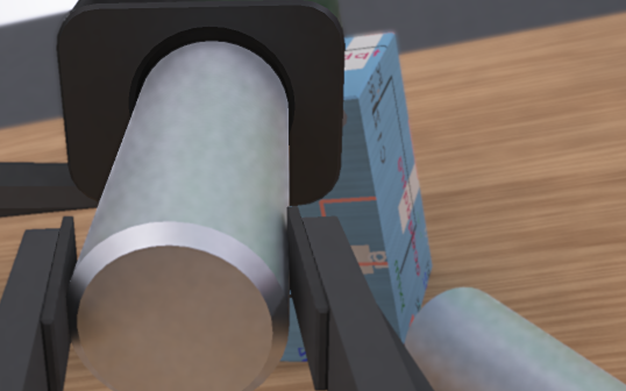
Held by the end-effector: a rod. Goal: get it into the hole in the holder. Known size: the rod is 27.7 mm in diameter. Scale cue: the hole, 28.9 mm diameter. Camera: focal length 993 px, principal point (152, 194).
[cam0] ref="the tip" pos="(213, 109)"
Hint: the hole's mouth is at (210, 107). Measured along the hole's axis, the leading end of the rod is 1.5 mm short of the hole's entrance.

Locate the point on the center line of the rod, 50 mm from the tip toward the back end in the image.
(190, 240)
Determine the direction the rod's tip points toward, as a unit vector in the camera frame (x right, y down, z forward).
[0.12, -0.44, 0.89]
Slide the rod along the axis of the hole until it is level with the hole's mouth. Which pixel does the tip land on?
(213, 106)
